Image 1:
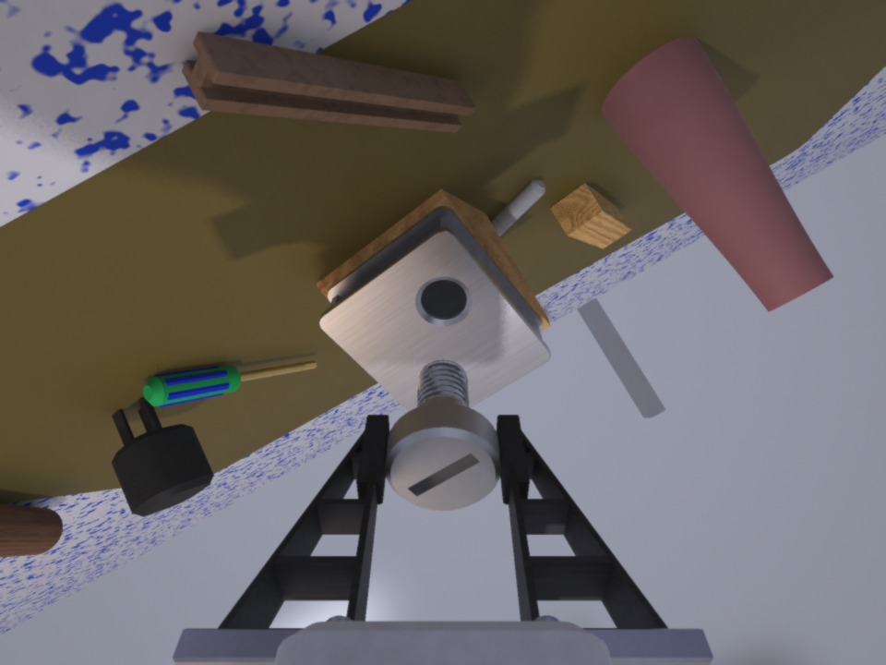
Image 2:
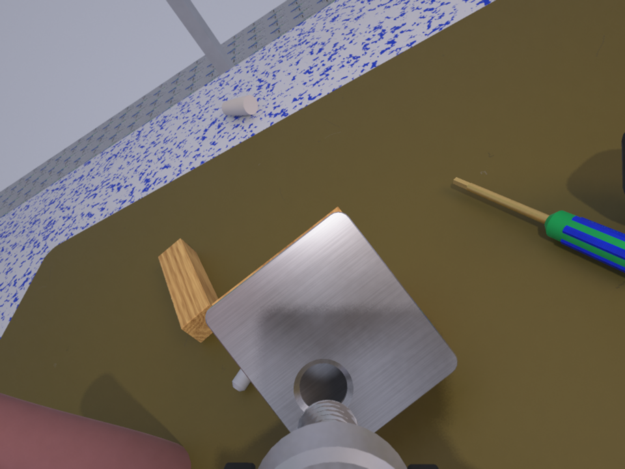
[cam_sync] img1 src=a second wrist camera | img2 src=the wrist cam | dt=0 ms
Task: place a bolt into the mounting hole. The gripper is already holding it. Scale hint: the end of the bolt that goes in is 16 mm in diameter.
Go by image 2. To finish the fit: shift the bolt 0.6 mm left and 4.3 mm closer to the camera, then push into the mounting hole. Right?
No. That move goes the wrong way. Shift the bolt 0.6 mm left and 4.3 mm farther from the camera. Then slide it straight in.
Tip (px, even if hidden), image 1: [443, 378]
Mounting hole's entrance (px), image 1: [443, 302]
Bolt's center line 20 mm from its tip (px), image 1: [443, 421]
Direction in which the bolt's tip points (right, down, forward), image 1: [0.00, -0.55, 0.84]
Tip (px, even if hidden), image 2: [327, 429]
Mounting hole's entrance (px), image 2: [323, 388]
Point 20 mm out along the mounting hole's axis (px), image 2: [324, 412]
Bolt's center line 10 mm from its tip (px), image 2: [329, 449]
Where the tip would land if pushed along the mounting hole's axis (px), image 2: [324, 376]
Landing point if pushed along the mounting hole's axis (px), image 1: [443, 312]
